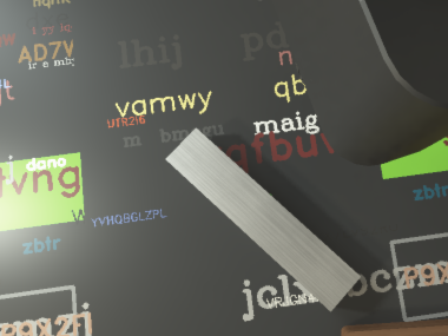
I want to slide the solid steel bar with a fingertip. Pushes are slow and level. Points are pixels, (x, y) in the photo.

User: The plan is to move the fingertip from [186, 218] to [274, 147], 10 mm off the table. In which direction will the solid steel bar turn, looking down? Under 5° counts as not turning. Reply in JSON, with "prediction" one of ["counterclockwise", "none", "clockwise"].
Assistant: {"prediction": "clockwise"}
